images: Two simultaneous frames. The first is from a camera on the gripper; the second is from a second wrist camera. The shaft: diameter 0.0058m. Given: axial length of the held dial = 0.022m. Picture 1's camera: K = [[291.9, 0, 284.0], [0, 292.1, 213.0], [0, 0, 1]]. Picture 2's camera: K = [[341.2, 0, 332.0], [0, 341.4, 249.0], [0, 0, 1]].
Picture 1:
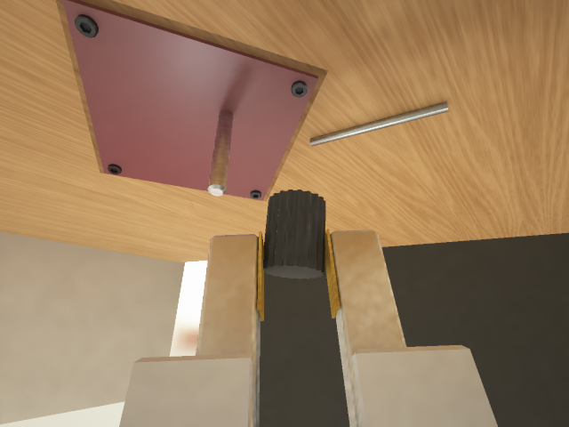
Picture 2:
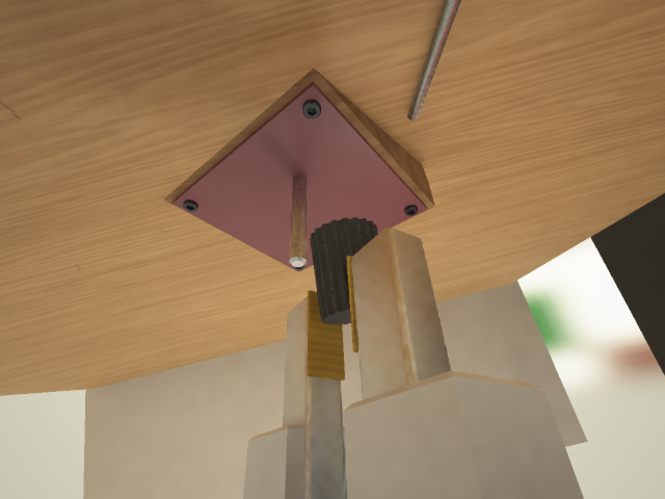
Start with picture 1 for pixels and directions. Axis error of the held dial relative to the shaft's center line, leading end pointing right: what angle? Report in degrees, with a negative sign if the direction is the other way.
+5
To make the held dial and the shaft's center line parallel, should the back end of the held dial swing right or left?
Right
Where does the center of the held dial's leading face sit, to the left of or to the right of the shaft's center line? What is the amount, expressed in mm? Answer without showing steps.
26.0 mm right
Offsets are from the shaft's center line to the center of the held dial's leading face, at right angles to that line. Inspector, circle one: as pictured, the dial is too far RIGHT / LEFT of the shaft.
Right
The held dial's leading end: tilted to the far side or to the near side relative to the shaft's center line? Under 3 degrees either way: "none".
Near side
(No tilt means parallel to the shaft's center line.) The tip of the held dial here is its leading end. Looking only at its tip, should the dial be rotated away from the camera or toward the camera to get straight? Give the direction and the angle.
Away from the camera, 12°
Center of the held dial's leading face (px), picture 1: (297, 202)
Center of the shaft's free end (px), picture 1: (216, 192)
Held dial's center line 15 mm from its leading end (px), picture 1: (294, 247)
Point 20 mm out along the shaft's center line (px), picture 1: (209, 246)
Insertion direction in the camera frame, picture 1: [-0.03, -0.82, 0.57]
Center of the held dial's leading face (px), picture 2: (343, 234)
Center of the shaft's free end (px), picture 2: (297, 263)
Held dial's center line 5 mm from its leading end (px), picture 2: (346, 250)
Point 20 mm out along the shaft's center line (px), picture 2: (296, 320)
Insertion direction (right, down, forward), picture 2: [-0.03, -0.82, 0.57]
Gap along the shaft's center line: 4.6 mm
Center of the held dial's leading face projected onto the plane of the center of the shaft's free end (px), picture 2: (342, 220)
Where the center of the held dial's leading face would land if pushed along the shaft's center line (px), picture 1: (296, 191)
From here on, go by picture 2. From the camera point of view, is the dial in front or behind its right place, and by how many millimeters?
In front, 22.2 mm
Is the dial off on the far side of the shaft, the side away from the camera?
No
